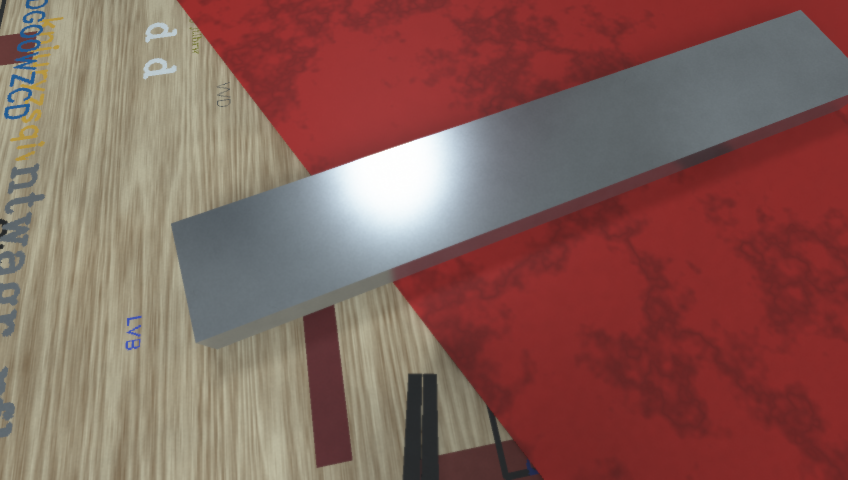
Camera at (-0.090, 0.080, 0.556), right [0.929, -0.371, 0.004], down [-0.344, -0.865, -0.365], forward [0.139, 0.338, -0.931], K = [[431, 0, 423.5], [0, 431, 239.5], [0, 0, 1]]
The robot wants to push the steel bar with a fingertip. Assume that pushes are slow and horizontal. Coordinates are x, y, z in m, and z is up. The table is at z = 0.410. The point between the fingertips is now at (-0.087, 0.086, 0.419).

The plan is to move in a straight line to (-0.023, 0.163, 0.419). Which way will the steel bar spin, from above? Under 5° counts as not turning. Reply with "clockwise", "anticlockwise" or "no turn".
clockwise
